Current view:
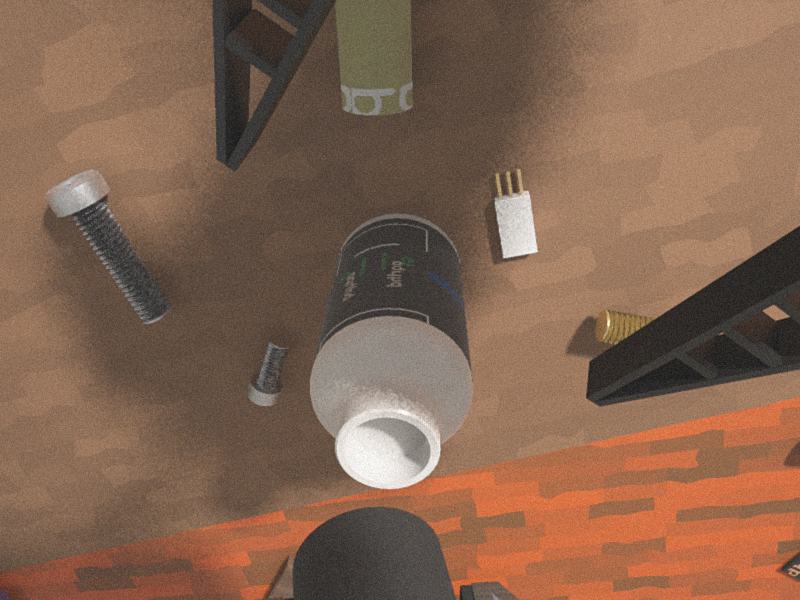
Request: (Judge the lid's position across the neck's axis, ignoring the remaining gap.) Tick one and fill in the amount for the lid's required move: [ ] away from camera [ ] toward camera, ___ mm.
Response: Toward camera, 1.1 mm
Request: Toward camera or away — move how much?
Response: 1.1 mm toward the camera.
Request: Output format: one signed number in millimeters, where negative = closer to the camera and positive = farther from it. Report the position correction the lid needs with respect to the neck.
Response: -1.1
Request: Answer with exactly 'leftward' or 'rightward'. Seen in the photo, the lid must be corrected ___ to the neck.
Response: rightward
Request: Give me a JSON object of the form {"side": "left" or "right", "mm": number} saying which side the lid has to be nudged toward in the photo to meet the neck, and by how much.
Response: {"side": "right", "mm": 2.4}
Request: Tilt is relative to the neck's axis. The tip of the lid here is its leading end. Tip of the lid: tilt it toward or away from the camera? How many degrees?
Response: Toward, 5°
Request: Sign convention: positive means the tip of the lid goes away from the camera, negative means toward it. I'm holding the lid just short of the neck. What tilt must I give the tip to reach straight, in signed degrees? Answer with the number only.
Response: -5
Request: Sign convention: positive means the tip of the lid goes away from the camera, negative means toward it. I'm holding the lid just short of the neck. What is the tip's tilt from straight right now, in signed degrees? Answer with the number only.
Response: 5
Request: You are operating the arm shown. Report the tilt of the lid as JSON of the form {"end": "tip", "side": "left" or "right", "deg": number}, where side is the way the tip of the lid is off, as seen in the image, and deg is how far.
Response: {"end": "tip", "side": "left", "deg": 11}
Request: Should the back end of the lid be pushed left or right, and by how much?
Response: Left, 11°
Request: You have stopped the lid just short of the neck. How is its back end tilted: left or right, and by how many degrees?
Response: Right, 11°
